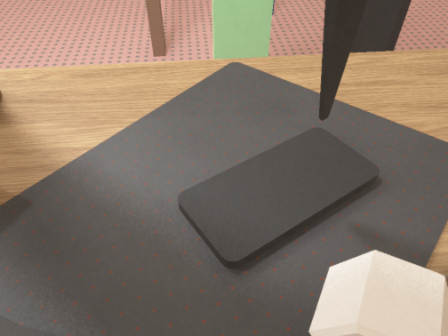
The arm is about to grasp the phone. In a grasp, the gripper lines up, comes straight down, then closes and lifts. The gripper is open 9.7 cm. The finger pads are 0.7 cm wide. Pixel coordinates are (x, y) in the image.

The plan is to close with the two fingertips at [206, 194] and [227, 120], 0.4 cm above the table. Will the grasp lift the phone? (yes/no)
no
